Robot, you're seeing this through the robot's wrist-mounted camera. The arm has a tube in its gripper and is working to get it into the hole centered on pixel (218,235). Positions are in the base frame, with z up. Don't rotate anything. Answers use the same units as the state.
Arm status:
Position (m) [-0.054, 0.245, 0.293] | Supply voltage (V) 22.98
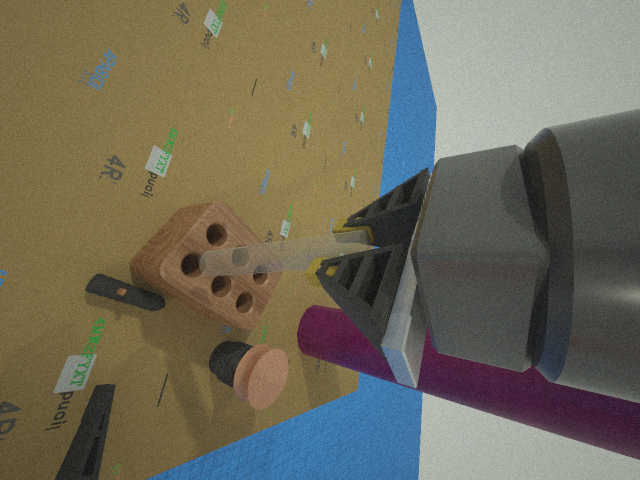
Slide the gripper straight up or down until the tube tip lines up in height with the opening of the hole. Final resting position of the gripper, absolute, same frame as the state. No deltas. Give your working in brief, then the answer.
Now at [-0.054, 0.245, 0.293]
Move by [0.000, 0.000, -0.025]
x: -0.054 + 0.000 = -0.054
y: 0.245 + 0.000 = 0.245
z: 0.293 - 0.025 = 0.268
So: [-0.054, 0.245, 0.268]
